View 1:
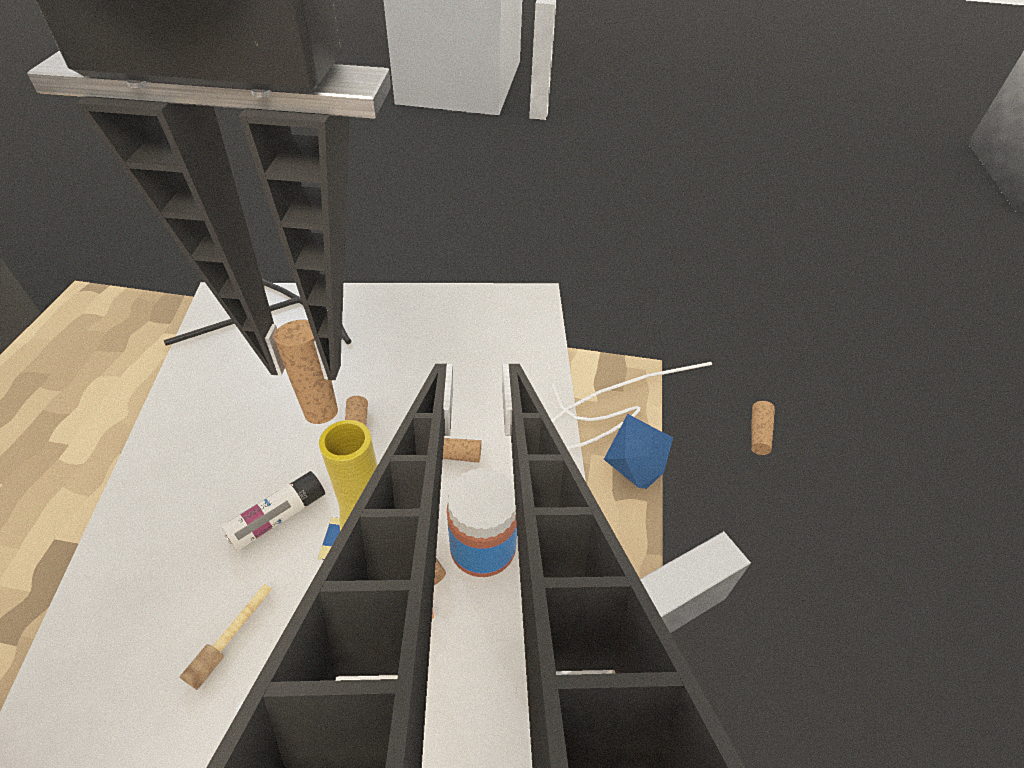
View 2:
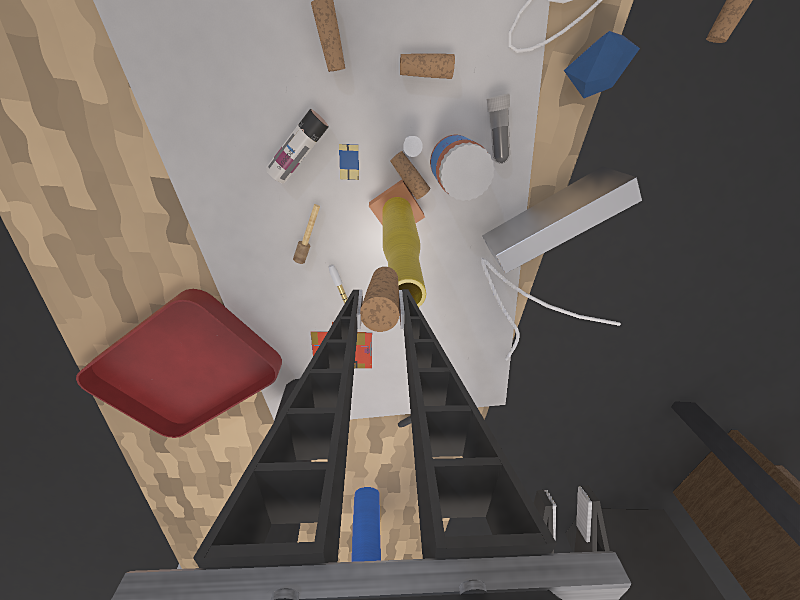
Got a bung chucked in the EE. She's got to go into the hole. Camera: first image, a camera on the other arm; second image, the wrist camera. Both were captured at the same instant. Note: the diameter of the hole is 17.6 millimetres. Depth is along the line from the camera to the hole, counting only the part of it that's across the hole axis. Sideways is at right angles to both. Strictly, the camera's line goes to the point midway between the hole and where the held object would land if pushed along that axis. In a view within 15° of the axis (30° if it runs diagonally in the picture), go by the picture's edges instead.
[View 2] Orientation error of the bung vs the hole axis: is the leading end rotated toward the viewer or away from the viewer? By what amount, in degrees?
Away, 7°

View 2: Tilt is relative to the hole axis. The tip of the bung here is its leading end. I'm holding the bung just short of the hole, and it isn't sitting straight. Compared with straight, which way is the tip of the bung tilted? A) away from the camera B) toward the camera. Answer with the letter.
A

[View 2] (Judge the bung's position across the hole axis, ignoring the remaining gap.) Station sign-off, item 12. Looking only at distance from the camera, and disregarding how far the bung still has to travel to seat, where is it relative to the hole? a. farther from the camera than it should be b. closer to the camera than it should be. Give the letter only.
b

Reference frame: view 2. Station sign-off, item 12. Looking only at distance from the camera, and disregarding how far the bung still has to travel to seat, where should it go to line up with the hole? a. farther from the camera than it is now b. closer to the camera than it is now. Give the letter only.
a

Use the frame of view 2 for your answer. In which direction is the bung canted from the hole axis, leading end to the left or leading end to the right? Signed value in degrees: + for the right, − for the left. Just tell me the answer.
3

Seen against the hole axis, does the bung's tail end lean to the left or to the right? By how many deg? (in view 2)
Left, 3°
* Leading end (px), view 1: (321, 412)
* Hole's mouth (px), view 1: (344, 439)
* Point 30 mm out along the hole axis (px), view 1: (332, 395)
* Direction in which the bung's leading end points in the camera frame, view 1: [0.02, 0.75, 0.66]
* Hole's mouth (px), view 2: (407, 295)
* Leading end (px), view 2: (385, 278)
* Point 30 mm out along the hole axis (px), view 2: (411, 324)
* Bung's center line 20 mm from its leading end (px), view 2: (383, 292)
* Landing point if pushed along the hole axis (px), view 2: (385, 277)
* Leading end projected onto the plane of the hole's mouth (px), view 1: (322, 415)

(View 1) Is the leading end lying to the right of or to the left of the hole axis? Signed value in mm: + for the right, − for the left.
-6
